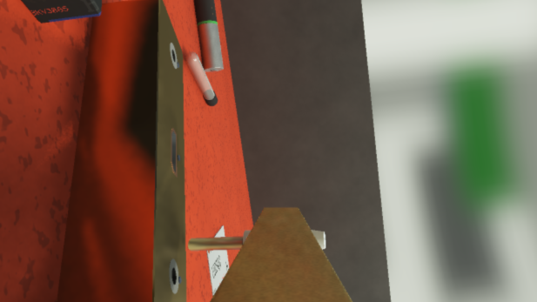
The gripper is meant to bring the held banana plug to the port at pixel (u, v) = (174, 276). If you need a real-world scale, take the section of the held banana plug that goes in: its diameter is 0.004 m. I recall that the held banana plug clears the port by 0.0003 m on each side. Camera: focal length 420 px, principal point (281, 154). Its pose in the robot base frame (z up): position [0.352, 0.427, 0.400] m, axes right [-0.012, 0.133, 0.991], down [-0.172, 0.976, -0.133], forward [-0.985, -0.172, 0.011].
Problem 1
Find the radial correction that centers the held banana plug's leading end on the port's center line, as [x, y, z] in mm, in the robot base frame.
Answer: [14.0, 7.8, 0.0]
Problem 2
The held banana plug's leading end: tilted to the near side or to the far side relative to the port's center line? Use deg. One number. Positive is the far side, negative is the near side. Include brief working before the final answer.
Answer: If it were straight, the held banana plug would be seen about 77° from end-on
It's seen about 68° from end-on
Its rear end leans 77 - 68 = 9° to the near side, so its leading end points to the far side
Answer: 9
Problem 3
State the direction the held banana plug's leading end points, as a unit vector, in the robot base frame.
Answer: [-0.16, -0.09, -0.98]
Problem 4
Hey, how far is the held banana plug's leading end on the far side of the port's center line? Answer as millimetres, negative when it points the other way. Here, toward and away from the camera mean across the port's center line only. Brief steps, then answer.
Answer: Leading end at (189, 244), port at (174, 276)
Gap along the axis ≈ 1.9 mm
Pushed straight in, it lands at (183, 245)
Its miss has a component of 12.0 px to the far side
Scale that way ≈ 0.88 px/mm
Offset = 12.0 / 0.88 = 13.6 mm
Answer: 13.6
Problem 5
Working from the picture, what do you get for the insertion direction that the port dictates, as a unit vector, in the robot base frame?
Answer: [0.00, 0.00, -1.00]
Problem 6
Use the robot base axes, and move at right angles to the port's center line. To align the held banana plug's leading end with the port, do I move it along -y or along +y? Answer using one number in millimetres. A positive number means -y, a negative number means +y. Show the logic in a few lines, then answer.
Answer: Move toward the bottom of the picture ≈ 8.3 mm, along [0.04, 1.00, 0.00]
Move to the far side ≈ -13.7 mm, along [-1.00, 0.04, 0.00]
y: 8.3 × 1.0 + -13.7 × 0.04 = 7.8 mm
Answer: -7.8
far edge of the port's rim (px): (176, 275)
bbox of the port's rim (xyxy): [171, 267, 176, 284]
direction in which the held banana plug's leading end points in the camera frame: [-0.98, 0.07, 0.16]
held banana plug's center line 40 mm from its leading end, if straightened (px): (316, 227)
